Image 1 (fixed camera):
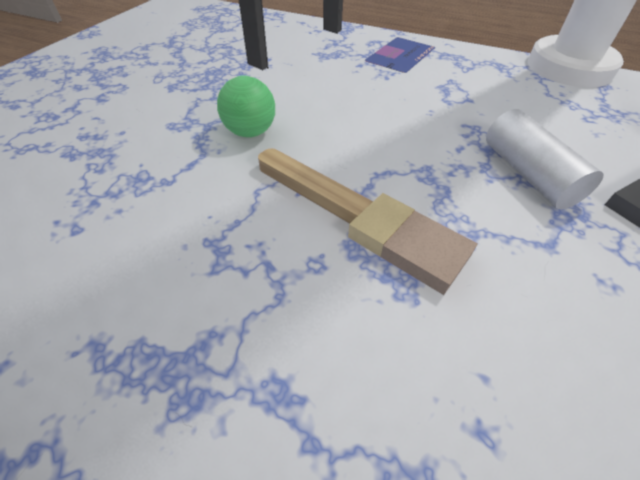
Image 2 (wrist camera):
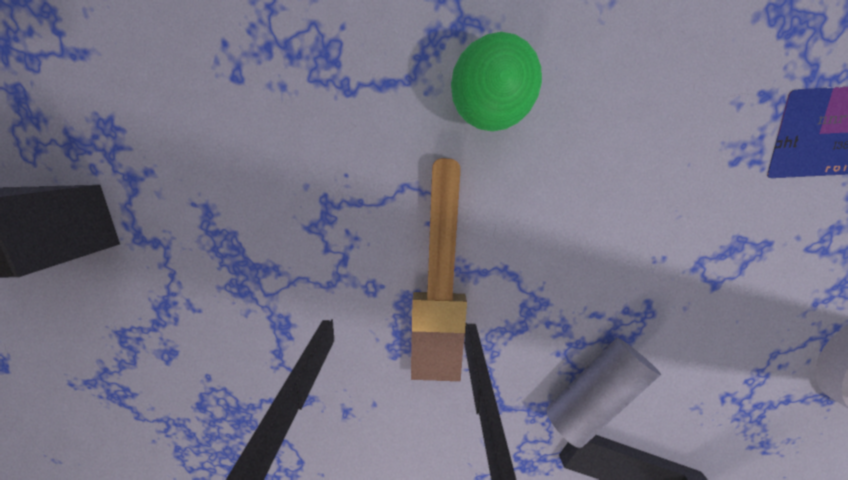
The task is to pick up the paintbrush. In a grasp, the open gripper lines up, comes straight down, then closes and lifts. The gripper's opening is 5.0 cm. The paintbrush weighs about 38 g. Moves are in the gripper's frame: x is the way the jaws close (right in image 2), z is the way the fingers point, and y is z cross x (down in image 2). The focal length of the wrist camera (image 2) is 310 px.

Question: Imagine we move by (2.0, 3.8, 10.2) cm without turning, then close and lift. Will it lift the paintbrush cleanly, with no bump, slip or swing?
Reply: Yes.

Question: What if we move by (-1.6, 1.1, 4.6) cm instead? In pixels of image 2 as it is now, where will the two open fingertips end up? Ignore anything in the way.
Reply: (331, 297) and (424, 299)

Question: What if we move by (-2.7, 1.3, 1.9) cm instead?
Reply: (288, 330) and (398, 332)

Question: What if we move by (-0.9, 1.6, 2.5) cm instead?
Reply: (332, 328) and (437, 330)

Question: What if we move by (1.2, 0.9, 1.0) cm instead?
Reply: (370, 335) and (489, 338)
